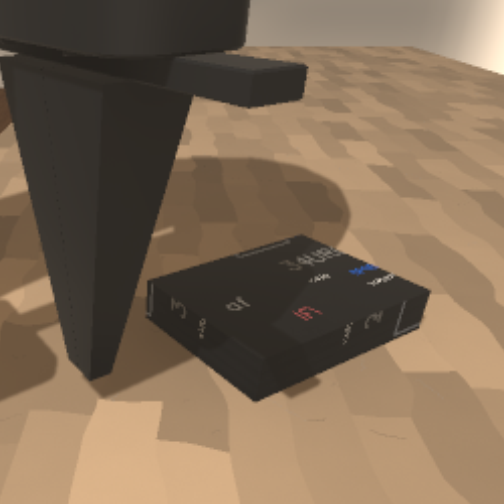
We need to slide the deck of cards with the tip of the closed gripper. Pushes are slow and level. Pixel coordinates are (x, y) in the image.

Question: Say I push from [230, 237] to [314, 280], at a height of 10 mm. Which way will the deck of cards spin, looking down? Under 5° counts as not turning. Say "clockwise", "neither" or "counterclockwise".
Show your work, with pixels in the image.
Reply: In the image, it goes mostly right.
The center of mass is at [282, 304].
The push's line passes above the center of mass.
Pushing right, above the center of mass, turns it clockwise.
Answer: clockwise
